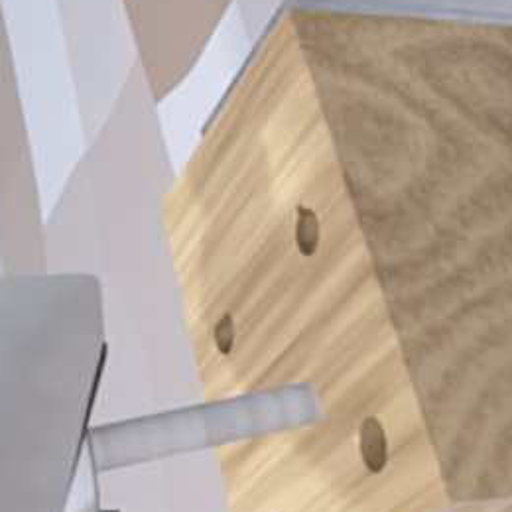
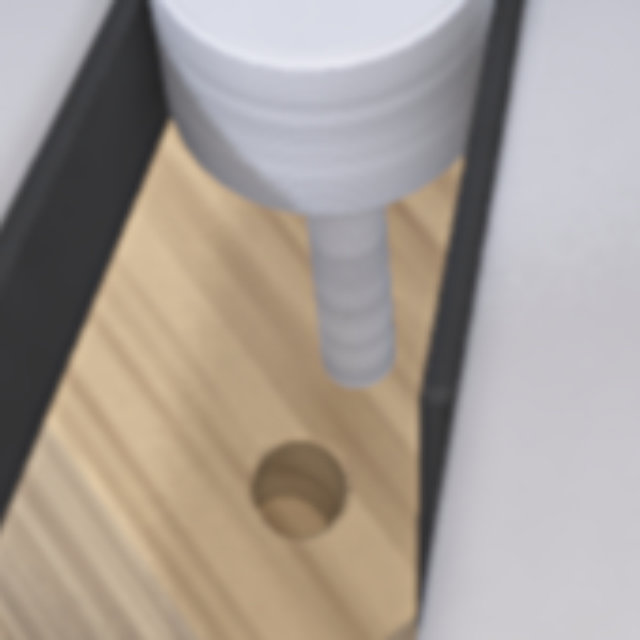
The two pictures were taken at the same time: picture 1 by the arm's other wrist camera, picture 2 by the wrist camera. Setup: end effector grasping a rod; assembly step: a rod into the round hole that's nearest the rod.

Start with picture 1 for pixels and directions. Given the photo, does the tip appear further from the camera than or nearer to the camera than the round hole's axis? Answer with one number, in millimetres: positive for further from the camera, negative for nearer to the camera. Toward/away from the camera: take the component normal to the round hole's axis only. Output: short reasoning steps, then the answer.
Picture 1: tip at [311, 402], round hole at [370, 444]
Picture 2: tip at [358, 352], round hole at [300, 484]
Let g be the gap along the axis, d the offset away from picture 1's camera, and s the offset downward in picture 1
s ≈ -4.2 mm
In picture 1 it looks 5.2 mm out along the axis: 0.85 g + 0.53 d + 0.01 s = 5.2
In picture 2 it looks 1.3 mm across the axis (right is positive): -0.52 d - 0.86 s = 1.3
Solving: g = 3.4 mm, d = 4.4 mm
Answer: 4.4
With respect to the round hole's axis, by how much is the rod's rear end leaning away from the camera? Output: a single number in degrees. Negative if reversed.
7
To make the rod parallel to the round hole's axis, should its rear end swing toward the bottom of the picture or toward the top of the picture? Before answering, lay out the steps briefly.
Tip at [311, 402]
20 mm back along its center line: [115, 445]
If it were straight, that would be at [120, 411]
The difference has a component of 33.1 px toward the bottom of the picture
At about 11.26 px/mm, that's 33.1 / 11.26 = 2.9 mm
Its rear end leans asin(2.9 / 20) = 8° that way, so its tip points toward the top of the picture
Answer: Up
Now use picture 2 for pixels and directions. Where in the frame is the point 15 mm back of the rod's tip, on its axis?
[343, 185]
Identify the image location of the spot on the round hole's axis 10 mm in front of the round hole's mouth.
[323, 394]
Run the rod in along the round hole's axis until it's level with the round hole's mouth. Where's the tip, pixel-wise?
[350, 383]
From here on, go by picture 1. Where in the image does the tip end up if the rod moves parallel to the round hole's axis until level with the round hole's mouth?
[341, 400]
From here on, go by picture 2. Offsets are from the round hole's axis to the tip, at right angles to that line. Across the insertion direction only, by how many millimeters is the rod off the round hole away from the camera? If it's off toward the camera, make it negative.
+6.1 mm
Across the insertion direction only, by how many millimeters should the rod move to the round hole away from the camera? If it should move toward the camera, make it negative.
-6.1 mm
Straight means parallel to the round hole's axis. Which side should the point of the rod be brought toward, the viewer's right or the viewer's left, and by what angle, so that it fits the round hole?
The viewer's left, 11°
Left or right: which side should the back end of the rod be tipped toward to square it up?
Right
